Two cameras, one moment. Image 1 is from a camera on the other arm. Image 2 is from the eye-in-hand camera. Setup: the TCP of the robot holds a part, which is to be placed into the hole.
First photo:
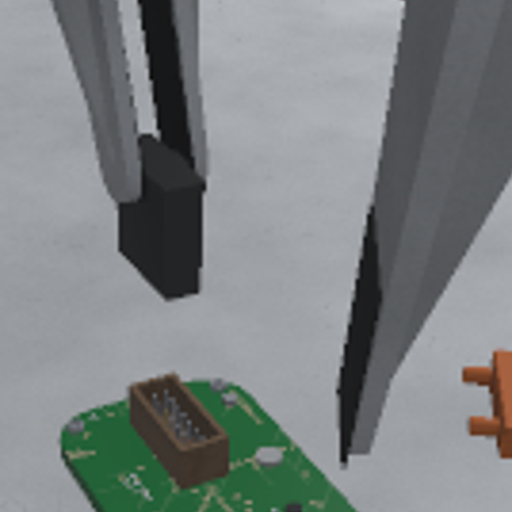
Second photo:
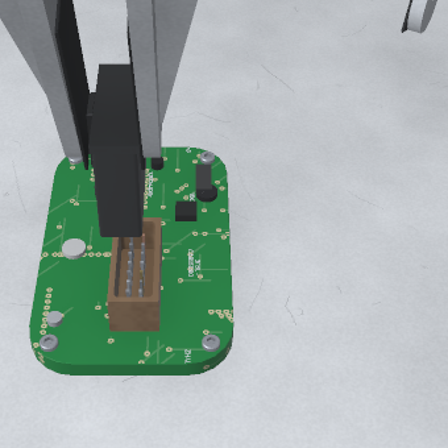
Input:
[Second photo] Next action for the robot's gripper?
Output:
Move the part 1.6 mm right and 9.9 mm away from the camera. Then guide it straight in.
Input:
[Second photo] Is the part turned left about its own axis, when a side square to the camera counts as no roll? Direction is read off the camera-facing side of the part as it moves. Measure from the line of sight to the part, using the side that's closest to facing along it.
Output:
yes
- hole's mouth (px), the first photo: [177, 410]
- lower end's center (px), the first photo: [159, 271]
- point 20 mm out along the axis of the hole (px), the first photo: [177, 334]
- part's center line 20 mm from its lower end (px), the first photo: [157, 183]
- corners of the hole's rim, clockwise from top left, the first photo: [136, 386], [171, 376], [221, 435], [184, 446]
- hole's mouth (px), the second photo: [135, 257]
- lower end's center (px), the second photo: [124, 196]
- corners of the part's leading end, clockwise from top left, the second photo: [107, 159], [146, 159], [142, 238], [99, 238]
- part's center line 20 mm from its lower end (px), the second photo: [118, 122]
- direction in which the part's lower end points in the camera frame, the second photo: [0.00, 0.74, 0.67]
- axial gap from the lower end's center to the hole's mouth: 29.9 mm
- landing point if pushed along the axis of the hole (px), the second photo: [130, 289]
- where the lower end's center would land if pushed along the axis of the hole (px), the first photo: [160, 386]
